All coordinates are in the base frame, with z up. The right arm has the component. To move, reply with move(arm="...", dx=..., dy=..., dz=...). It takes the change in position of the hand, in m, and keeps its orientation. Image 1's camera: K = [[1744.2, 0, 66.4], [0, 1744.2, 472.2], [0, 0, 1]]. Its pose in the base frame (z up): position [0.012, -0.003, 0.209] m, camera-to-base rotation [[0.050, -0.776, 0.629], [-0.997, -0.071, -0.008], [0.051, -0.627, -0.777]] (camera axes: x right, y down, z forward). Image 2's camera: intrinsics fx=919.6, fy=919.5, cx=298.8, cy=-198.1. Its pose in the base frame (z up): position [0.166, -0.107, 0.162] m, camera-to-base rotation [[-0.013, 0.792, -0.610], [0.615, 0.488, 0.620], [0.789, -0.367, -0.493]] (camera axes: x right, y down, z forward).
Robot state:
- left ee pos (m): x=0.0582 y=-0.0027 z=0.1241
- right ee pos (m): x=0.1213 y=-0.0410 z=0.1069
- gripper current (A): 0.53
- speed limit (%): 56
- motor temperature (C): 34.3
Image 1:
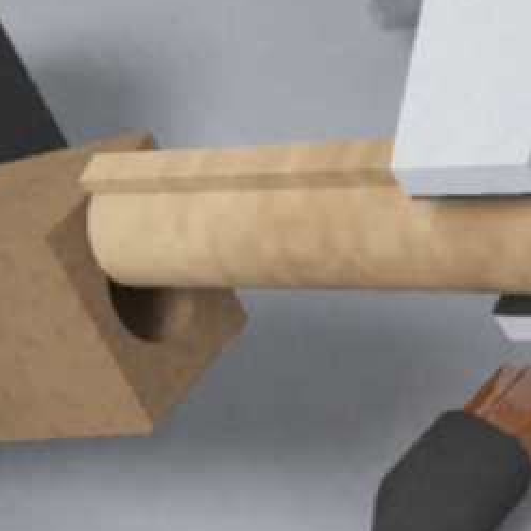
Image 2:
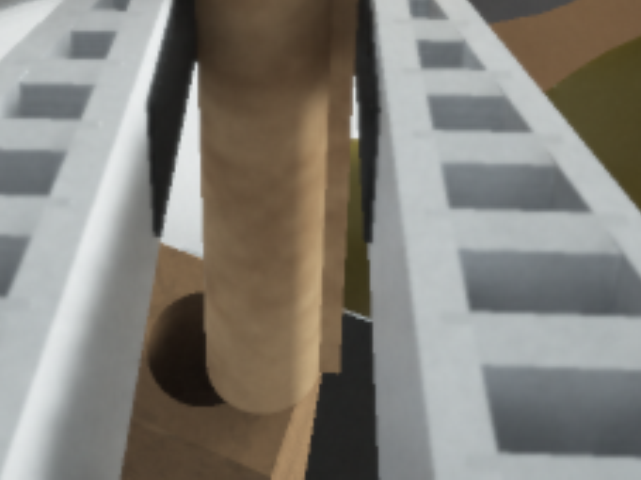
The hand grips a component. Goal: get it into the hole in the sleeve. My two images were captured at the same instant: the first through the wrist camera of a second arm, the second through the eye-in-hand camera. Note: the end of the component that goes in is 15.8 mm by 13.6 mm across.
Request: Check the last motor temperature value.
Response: 34.3 C
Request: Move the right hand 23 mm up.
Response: move(arm="right", dx=0.0000, dy=0.0000, dz=0.0230)
